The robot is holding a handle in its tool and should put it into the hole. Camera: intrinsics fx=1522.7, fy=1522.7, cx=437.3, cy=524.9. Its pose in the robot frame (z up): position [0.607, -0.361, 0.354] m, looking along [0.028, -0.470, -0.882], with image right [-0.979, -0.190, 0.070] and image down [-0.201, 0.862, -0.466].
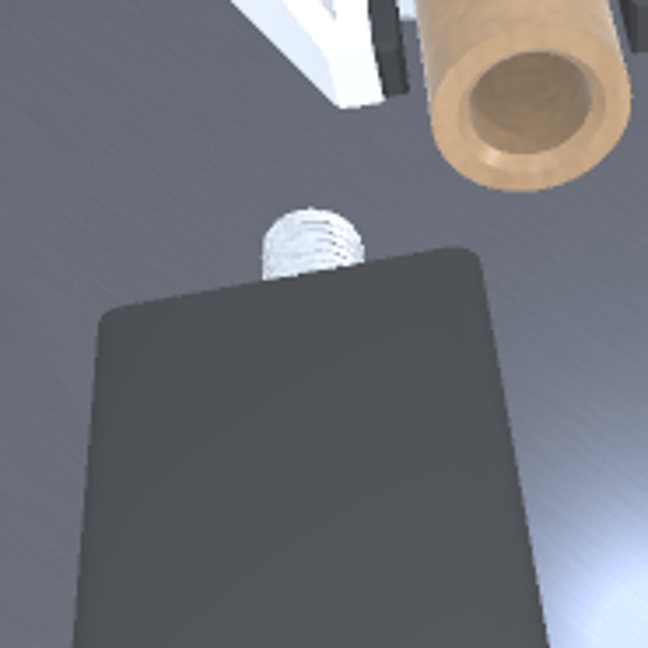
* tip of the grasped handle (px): (312, 250)
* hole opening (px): (531, 113)
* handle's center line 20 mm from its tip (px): (322, 416)
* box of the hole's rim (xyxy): [469, 60, 593, 162]
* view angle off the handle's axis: 34.0°
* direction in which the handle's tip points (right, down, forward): [-0.09, -0.70, 0.71]
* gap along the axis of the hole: 2.5 mm
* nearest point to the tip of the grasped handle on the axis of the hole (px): (535, 134)
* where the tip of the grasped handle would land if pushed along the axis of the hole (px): (310, 228)
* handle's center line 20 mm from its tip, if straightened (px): (324, 447)

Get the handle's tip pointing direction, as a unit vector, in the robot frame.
[0.25, -0.92, -0.31]

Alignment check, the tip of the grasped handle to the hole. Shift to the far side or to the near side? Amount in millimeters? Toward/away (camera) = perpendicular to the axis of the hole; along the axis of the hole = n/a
8.3 mm to the near side

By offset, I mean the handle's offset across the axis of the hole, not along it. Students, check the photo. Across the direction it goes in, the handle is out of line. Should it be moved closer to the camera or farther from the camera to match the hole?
Closer

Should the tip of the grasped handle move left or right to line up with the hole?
right

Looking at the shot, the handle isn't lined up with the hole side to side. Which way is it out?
Left

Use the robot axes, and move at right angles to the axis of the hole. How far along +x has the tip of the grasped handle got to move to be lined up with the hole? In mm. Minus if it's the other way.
-15.3

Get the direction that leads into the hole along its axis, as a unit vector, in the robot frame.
[0.27, -0.95, -0.16]

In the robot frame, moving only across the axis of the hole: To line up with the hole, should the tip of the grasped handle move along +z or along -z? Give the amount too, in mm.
10.7 mm +z

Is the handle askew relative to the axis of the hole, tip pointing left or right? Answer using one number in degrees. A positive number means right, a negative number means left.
-1.0

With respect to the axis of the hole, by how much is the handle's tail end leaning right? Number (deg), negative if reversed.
1.0

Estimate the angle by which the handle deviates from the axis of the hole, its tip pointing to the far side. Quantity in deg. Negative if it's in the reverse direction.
8.5
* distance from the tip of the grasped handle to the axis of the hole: 19.7 mm
